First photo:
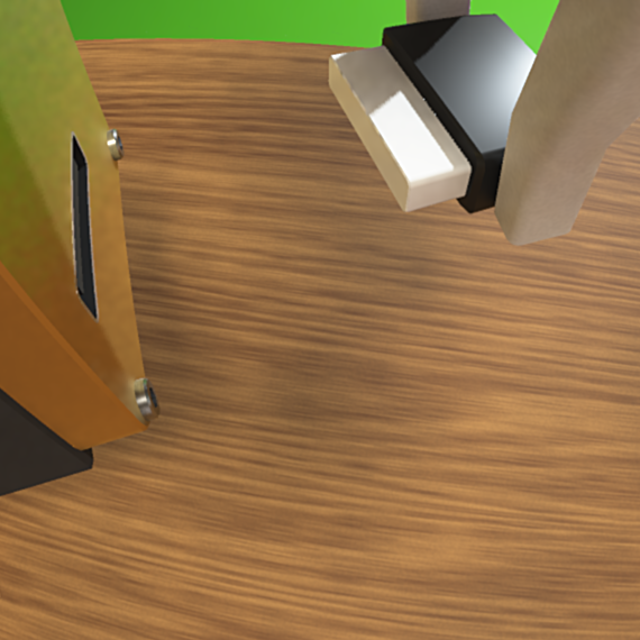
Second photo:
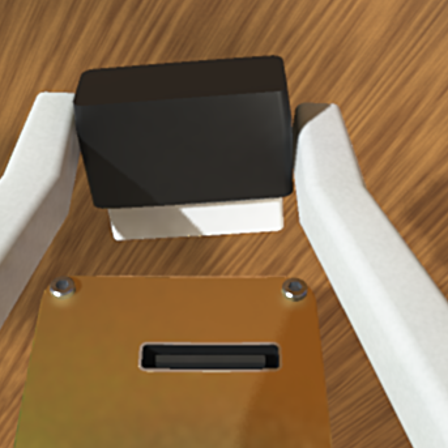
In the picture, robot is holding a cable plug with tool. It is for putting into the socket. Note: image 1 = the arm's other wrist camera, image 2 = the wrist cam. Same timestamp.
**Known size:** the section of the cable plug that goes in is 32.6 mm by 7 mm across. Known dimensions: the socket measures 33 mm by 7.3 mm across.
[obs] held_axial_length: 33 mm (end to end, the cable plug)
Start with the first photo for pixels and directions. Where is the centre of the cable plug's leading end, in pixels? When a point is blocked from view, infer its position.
(363, 127)
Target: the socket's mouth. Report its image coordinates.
(81, 219)
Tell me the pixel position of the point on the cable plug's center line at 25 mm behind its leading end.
(499, 97)
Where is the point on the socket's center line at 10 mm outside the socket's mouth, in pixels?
(142, 199)
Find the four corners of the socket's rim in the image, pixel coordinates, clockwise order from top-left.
(72, 131), (86, 162), (97, 322), (77, 294)
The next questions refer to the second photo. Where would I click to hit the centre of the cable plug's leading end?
(198, 224)
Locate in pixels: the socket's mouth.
(210, 357)
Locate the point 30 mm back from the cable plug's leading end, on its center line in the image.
(181, 92)
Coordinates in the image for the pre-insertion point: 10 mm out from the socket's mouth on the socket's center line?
(210, 332)
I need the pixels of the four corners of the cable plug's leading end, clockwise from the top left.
(117, 217), (281, 207), (283, 230), (113, 241)
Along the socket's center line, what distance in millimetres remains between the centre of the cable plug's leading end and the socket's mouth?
45.6 mm
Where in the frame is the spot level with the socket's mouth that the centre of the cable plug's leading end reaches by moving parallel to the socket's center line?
(201, 356)
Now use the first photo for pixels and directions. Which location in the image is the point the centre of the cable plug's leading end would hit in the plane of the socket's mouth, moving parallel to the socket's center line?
(81, 209)
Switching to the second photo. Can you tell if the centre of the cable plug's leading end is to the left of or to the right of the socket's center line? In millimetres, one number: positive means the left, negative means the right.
2.1
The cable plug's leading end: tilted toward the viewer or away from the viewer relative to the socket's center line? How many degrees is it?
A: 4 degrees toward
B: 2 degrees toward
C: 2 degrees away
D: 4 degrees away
A
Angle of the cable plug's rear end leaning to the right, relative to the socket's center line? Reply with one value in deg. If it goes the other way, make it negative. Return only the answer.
-5
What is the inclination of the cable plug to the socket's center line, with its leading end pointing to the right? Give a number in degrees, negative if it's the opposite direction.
5
